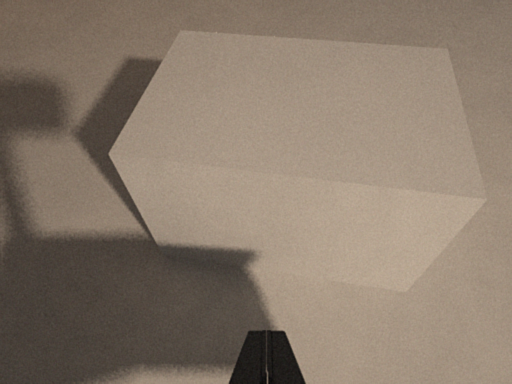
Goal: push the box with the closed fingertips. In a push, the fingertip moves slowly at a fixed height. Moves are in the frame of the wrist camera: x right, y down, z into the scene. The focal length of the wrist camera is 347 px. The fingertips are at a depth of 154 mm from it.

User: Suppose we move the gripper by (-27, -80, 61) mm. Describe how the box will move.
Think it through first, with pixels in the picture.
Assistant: The push goes from (266, 333) to (220, 163).
In the picture, it goes mostly up.
The center of mass is at (292, 160).
The push's line passes left of the center of mass.
Pushing up, left of the center of mass, turns it clockwise.
Answer: It slides, and turns clockwise by about 25° (seen from above).

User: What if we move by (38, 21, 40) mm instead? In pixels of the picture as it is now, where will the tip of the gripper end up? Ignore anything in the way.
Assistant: (332, 342)

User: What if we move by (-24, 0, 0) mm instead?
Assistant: (211, 333)
